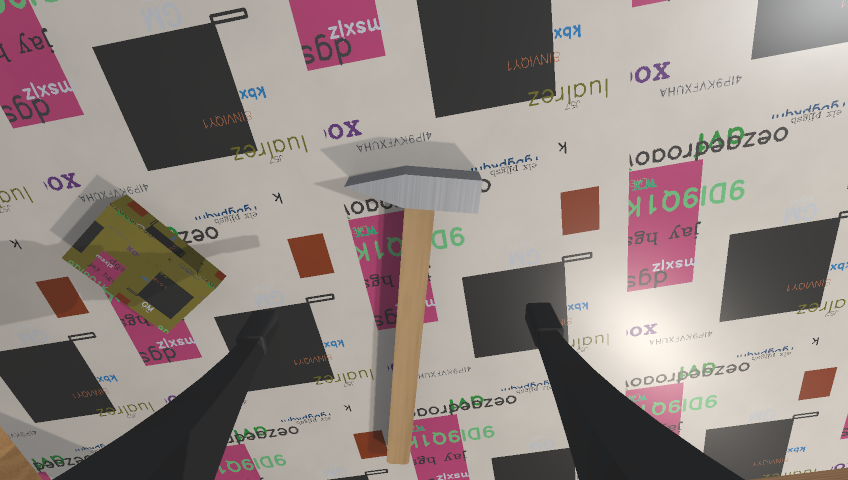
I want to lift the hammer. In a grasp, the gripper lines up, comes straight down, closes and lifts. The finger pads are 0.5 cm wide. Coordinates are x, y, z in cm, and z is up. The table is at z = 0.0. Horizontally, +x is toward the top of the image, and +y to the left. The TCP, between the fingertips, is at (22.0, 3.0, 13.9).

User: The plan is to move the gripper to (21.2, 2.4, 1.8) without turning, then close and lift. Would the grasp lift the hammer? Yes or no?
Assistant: No

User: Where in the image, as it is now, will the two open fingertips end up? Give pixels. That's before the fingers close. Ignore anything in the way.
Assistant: (345, 220) and (491, 216)

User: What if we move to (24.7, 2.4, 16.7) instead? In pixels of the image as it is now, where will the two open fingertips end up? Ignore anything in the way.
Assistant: (258, 294) and (574, 285)

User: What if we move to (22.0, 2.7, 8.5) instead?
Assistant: (316, 255) and (506, 250)

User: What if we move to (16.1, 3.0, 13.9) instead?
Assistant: (296, 429) and (512, 423)

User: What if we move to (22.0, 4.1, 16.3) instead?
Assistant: (222, 360) and (506, 352)
